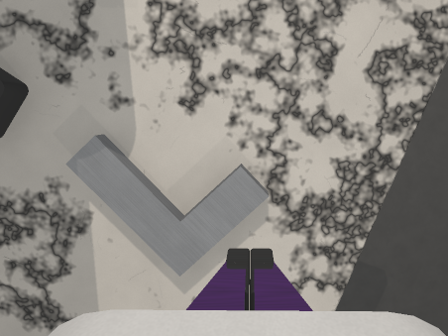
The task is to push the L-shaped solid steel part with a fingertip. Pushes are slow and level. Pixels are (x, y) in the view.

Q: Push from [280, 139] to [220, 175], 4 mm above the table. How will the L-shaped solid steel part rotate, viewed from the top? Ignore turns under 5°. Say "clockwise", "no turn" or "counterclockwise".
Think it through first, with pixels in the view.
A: In the view, it goes mostly left.
The center of mass is at [170, 205].
The push's line passes through the center of mass.
Pushing left, through the center of mass, slides it with almost no turn.
Answer: no turn
